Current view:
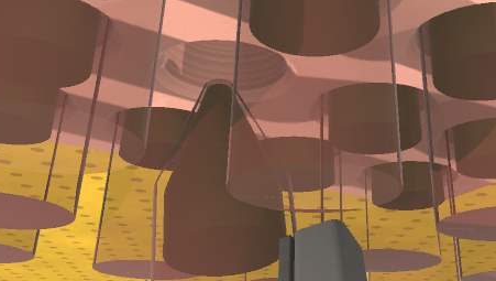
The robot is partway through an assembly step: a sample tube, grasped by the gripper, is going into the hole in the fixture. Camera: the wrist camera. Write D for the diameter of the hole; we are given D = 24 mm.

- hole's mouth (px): (224, 74)
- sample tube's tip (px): (218, 87)
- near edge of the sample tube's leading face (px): (219, 78)
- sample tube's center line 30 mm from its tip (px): (225, 244)
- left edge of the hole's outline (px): (161, 70)
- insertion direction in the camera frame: [0.02, -0.86, 0.51]
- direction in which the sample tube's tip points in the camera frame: [-0.11, -0.74, 0.66]
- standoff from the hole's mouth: 3.6 mm
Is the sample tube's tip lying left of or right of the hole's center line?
left
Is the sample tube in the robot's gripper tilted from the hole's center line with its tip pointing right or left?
left
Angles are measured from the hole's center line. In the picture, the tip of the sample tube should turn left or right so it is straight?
right
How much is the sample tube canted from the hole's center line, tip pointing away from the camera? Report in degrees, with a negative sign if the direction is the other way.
12
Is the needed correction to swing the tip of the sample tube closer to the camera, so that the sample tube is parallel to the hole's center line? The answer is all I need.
yes
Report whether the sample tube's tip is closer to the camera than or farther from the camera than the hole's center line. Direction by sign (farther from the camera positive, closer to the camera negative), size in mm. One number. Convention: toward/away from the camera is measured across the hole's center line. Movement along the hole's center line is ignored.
-1.7
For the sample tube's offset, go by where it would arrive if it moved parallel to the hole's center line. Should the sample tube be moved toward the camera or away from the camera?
away from the camera
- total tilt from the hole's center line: 13°
